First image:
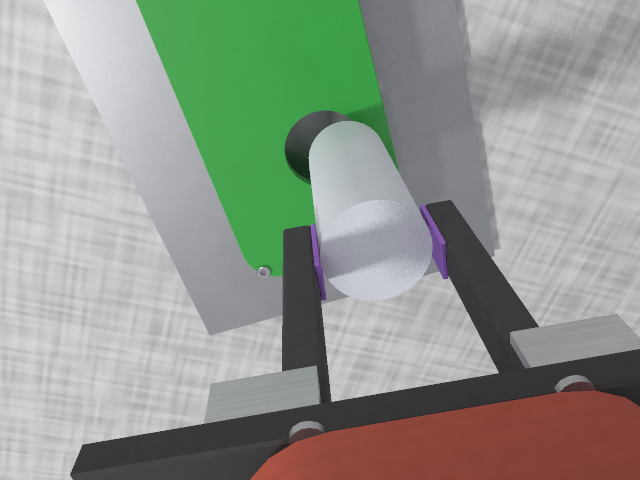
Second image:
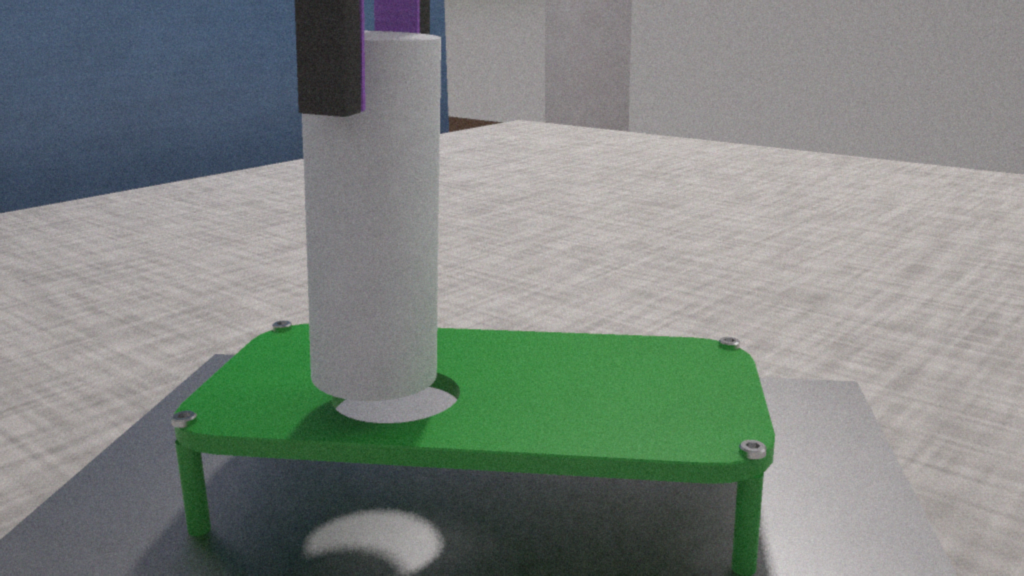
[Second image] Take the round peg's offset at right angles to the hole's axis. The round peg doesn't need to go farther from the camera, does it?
Yes, it does.
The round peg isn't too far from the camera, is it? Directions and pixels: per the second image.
No, it isn't.
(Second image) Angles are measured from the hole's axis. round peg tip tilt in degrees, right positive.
-3
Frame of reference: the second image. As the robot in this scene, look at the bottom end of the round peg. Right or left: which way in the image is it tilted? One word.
left
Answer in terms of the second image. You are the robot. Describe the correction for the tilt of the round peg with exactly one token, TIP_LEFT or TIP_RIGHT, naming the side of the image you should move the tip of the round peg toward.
TIP_RIGHT
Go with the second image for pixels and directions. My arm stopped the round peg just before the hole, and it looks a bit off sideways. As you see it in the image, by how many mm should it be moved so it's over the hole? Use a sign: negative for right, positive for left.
-4.5 mm
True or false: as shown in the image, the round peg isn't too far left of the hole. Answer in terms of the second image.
False
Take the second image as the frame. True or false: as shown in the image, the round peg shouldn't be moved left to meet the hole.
True
